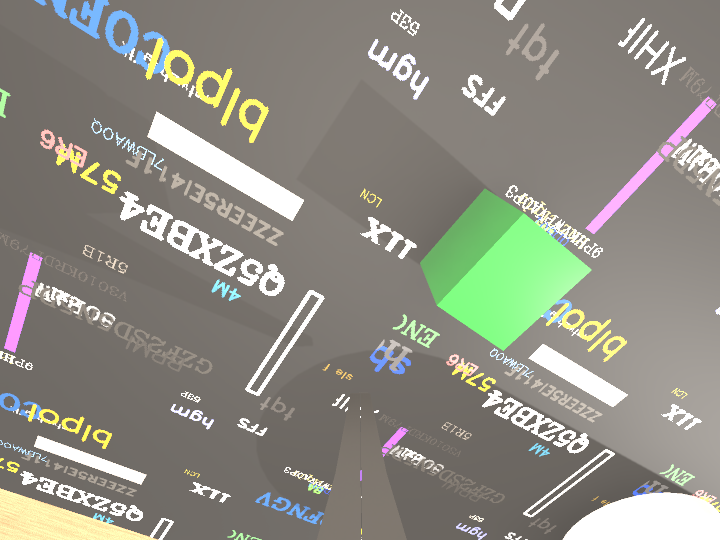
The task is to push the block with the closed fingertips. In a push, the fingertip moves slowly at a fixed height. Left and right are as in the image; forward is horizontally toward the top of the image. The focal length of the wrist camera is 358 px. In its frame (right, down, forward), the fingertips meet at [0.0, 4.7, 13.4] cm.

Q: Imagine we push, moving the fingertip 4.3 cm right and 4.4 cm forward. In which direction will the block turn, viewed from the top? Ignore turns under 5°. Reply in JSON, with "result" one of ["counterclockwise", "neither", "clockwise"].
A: {"result": "counterclockwise"}

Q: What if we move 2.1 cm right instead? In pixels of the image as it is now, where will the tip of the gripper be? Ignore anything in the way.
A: [415, 395]

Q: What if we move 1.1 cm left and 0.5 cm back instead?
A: [331, 405]

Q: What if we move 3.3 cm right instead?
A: [446, 395]

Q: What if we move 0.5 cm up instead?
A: [360, 406]

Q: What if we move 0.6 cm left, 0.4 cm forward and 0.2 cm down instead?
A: [343, 384]
